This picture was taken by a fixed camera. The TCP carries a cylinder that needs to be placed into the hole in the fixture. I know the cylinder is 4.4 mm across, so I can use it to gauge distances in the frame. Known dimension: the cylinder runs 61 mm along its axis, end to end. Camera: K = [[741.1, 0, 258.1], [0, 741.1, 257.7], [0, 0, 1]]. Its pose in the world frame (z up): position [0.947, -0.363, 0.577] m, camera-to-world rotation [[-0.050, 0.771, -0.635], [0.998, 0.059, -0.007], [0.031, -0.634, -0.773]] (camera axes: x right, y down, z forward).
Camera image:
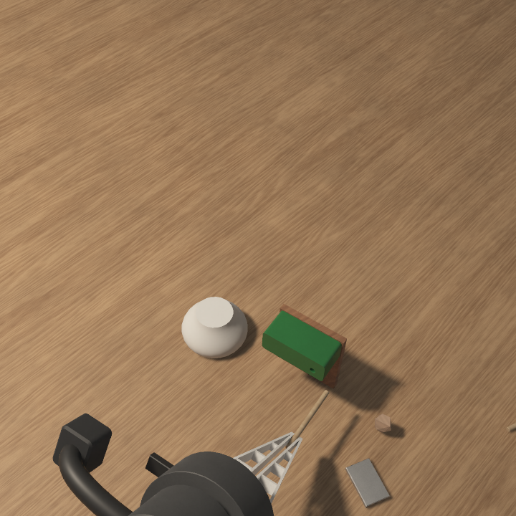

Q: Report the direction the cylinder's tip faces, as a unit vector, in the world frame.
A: [-0.86, 0.51, -0.02]

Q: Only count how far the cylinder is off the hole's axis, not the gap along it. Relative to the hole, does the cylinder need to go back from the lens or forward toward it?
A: Forward toward the lens, 14.4 mm.

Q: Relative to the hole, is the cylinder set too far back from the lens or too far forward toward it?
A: Too far back from the lens, 14.4 mm.

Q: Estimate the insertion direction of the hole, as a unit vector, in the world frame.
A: [-0.86, 0.51, 0.00]

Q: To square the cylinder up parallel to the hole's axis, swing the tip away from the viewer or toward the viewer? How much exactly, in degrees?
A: Toward, 1.4°

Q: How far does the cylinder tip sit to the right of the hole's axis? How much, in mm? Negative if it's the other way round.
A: 19.4

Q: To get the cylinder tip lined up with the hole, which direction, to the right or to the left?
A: Left

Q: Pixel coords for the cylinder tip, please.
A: [327, 391]

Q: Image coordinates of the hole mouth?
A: [312, 370]

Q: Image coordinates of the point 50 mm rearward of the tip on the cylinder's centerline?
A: [295, 437]

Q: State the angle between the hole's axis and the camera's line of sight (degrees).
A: 61.4°

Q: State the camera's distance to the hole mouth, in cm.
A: 60.6 cm

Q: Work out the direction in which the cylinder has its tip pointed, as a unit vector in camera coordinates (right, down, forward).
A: [0.55, -0.62, 0.56]

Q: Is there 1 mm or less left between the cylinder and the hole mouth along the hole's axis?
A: Yes

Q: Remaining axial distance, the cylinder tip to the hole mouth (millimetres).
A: 0.2 mm

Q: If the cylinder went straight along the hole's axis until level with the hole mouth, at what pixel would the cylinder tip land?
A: [327, 391]
